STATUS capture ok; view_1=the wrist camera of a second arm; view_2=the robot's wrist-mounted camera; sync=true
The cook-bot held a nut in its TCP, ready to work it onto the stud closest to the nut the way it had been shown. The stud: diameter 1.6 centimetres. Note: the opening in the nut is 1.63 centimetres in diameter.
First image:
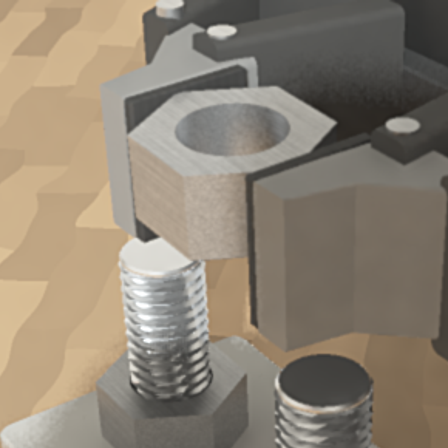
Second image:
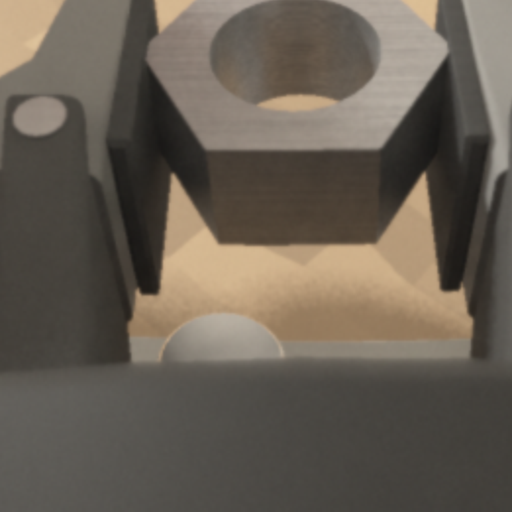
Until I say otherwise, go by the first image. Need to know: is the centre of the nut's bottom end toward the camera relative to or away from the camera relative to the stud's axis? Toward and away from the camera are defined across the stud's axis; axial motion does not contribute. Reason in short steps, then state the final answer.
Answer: The first image: leading end at (236, 212), stud at (323, 379)
The second image: leading end at (299, 149), stud at (220, 363)
Let g be the gap along the axis, d the offset away from the first image's camera, and s the offset to the right in the first image
s ≈ -12.8 mm
In the first image it looks 24.7 mm out along the axis: 0.81 g + 0.59 d + 0.02 s = 24.7
In the second image it looks 20.7 mm out along the axis: 0.5 g - 0.61 d - 0.61 s = 20.7
Solving: g = 28.9 mm, d = 2.6 mm
Final answer: away
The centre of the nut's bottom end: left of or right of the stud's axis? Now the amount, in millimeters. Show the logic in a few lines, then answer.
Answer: Leading end at (236, 212), stud at (323, 379)
Gap along the axis ≈ 29.0 mm
Pushed straight on, it lands at (243, 371)
Its miss has a component of 80.1 px left
Scale that way ≈ 6.27 px/mm
Offset = 80.1 / 6.27 = 12.8 mm
Final answer: 12.8 mm left
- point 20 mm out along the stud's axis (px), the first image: (323, 272)
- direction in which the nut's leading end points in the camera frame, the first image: [0.02, 0.80, 0.61]
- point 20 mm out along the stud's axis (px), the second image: (208, 269)
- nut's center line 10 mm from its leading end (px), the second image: (296, 78)
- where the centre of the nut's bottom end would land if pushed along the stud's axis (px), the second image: (301, 302)
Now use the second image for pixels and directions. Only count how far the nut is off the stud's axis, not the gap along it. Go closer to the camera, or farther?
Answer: Closer.
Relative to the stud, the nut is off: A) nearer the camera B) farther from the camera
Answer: B
